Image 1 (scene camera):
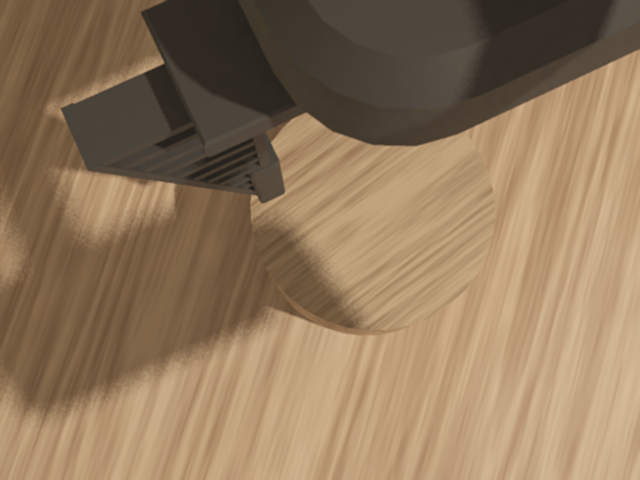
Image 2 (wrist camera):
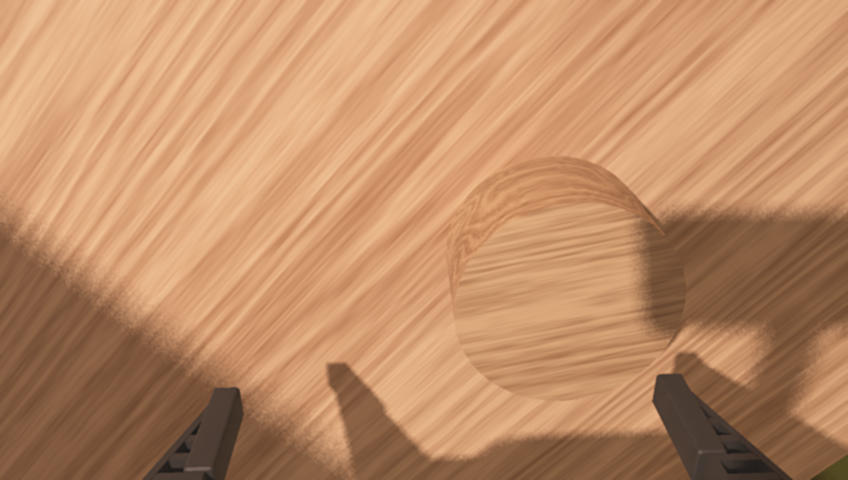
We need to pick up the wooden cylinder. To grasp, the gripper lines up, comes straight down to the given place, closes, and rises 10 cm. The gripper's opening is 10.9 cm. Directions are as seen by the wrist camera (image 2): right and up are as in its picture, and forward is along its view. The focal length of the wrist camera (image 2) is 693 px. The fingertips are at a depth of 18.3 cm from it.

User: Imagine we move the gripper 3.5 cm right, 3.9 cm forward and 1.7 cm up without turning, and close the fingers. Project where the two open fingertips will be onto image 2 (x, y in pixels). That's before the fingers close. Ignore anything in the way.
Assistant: (382, 319) and (720, 309)

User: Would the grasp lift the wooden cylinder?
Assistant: Yes.
